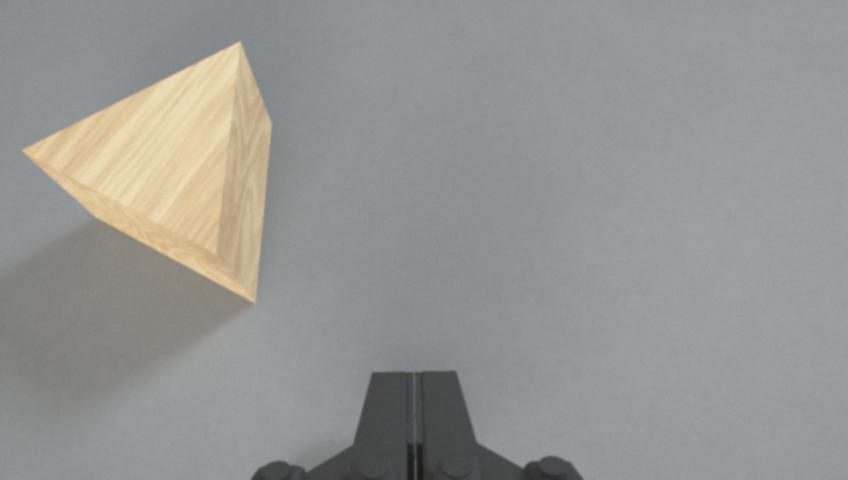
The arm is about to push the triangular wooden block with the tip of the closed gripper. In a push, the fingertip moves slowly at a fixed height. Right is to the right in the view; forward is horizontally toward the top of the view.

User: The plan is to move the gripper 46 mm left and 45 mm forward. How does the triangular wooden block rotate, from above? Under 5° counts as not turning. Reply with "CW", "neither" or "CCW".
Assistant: CW

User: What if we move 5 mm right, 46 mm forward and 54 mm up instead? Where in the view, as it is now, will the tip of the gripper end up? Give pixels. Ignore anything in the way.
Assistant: (447, 79)

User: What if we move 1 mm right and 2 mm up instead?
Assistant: (421, 415)

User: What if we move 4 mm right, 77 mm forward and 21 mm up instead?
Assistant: (432, 53)
